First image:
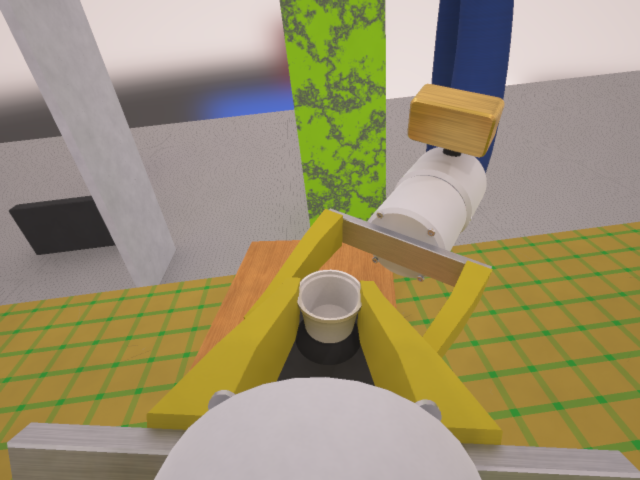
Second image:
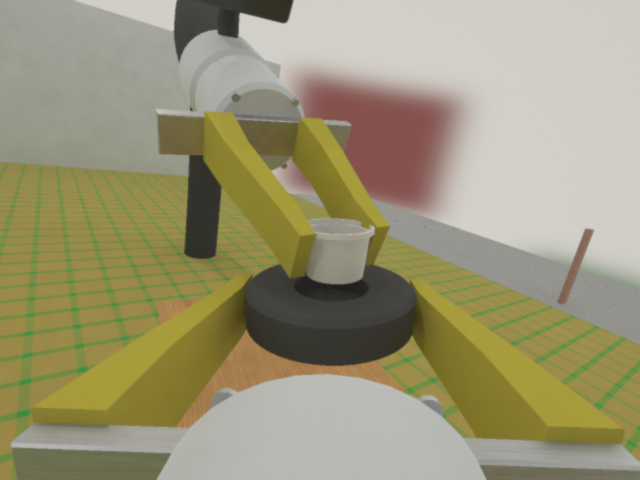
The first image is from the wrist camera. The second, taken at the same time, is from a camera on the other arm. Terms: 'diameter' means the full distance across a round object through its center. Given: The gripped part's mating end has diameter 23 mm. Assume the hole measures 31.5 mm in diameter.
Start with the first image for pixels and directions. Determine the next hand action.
It's lined up and straight, so guide it straight in.
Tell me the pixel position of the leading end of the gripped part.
(329, 322)
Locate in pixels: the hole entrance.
(328, 335)
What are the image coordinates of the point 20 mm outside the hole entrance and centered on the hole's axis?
(329, 307)
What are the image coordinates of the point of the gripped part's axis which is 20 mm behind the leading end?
(330, 293)
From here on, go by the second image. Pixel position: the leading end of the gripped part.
(334, 273)
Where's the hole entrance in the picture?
(331, 285)
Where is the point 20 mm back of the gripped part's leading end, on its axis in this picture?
(336, 225)
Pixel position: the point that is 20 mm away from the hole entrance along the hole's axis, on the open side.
(332, 239)
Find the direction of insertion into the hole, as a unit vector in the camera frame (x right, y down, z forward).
[-0.03, 0.97, 0.25]
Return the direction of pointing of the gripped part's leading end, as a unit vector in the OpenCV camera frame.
[-0.04, 0.97, 0.25]
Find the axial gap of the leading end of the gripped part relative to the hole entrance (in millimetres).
6.3 mm
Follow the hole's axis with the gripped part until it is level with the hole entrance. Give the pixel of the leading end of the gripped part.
(334, 287)
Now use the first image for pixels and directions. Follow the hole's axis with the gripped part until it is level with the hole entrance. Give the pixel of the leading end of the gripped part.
(329, 331)
